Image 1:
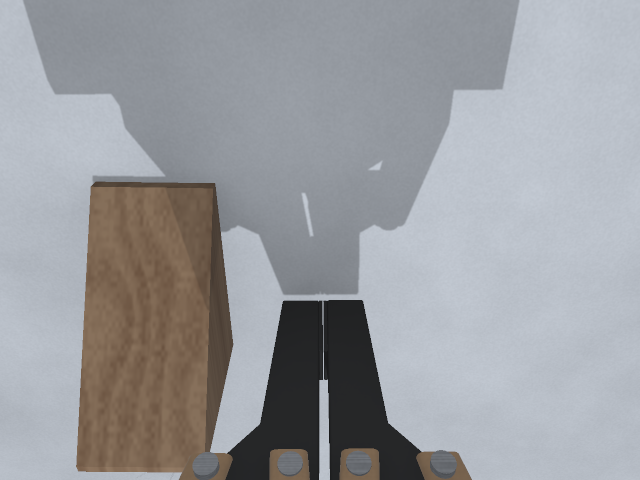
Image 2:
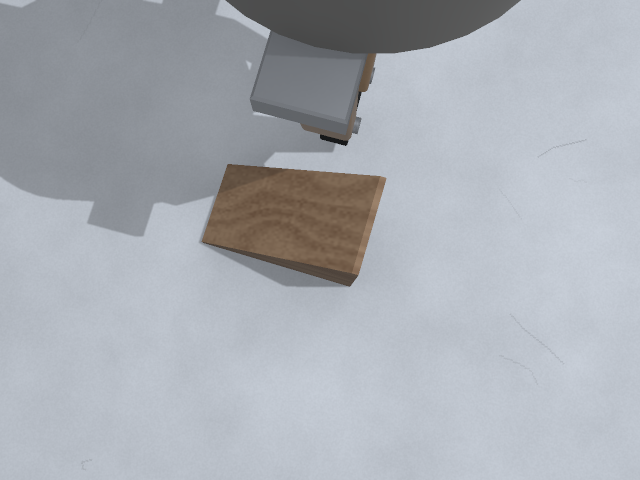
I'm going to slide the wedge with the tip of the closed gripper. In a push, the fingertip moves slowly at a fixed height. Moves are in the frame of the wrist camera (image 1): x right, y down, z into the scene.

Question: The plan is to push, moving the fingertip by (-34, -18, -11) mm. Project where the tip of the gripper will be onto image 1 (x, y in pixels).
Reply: (187, 251)

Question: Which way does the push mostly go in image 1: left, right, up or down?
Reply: left

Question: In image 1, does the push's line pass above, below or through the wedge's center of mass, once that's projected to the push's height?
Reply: Above it

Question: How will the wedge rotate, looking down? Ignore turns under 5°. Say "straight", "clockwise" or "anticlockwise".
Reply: anticlockwise
